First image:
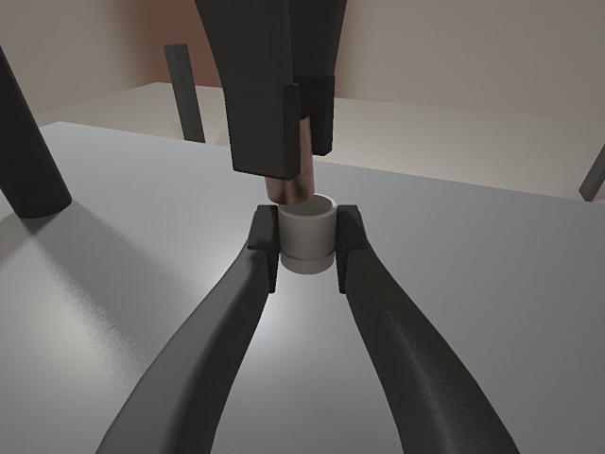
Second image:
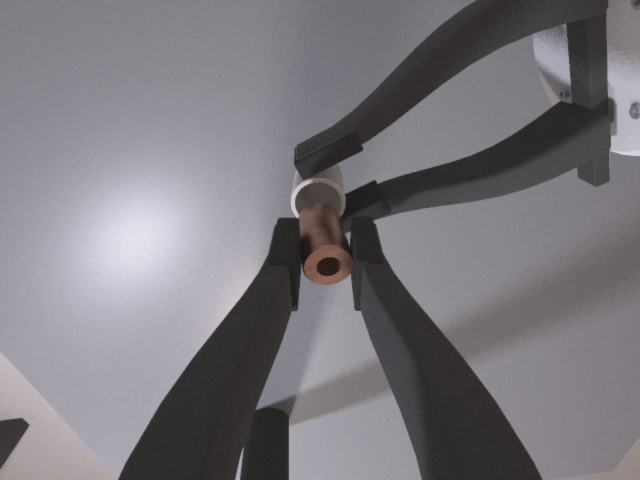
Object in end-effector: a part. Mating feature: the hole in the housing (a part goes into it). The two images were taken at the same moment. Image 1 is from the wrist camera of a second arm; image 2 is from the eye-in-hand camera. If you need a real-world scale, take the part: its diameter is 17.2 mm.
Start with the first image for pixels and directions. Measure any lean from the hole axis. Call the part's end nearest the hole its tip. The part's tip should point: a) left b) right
a

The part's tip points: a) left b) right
b

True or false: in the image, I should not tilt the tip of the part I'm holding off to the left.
False

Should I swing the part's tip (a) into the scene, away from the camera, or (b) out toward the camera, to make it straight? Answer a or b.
b

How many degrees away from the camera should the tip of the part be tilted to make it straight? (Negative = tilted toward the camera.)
-5.9°

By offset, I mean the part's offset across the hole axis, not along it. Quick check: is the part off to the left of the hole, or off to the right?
It's off to the left.

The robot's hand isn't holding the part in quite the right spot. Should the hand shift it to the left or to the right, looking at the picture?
It should shift it to the right.

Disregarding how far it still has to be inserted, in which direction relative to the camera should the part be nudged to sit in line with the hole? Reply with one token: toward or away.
toward

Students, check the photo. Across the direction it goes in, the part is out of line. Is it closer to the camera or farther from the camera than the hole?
Farther
